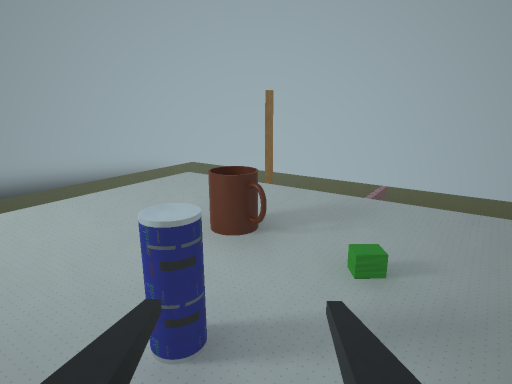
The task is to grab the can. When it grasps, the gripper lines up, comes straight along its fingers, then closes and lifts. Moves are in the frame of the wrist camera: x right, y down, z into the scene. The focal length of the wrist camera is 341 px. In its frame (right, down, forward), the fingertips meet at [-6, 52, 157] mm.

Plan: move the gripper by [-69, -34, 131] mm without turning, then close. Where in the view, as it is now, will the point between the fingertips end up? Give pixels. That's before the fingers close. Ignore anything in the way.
[166, 214]

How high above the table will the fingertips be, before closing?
134 mm

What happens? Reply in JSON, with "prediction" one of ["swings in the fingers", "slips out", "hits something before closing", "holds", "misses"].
{"prediction": "holds"}
